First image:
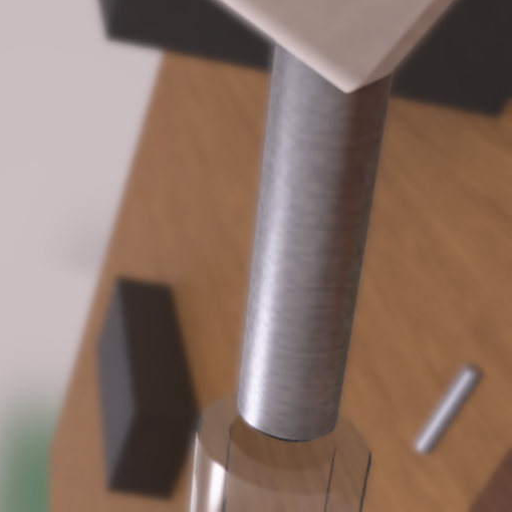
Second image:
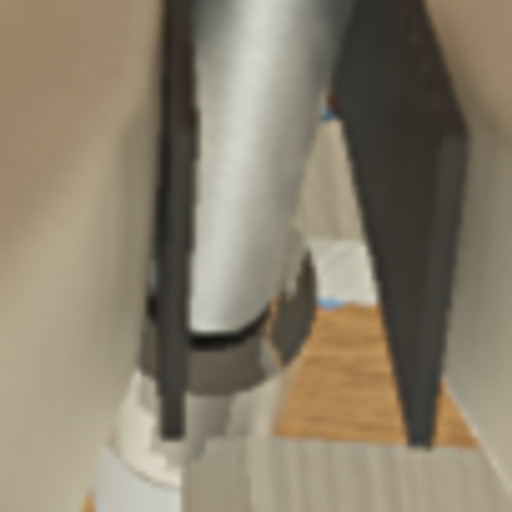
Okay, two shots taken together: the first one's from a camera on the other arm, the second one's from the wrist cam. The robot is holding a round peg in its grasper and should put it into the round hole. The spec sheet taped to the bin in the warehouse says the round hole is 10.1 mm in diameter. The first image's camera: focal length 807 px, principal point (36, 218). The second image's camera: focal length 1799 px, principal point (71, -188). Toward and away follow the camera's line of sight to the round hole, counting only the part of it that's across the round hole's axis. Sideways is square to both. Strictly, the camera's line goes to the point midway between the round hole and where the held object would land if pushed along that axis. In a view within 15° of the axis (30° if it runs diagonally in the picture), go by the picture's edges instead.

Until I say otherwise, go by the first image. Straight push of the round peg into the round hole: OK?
Yes. It's lined up and straight, so guide it straight in.
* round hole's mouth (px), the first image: (281, 437)
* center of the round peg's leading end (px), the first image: (285, 419)
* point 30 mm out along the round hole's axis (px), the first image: (320, 143)
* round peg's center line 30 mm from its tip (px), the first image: (325, 118)
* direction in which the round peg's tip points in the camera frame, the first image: [0.00, 0.93, 0.36]
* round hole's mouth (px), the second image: (207, 285)
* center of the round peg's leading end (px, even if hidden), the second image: (211, 274)
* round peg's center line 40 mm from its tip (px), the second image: (258, 18)
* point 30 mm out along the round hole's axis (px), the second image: (236, 113)
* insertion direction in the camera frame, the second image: [0.00, 0.56, 0.83]
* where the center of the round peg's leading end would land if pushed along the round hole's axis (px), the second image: (209, 284)
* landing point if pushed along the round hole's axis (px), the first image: (282, 438)
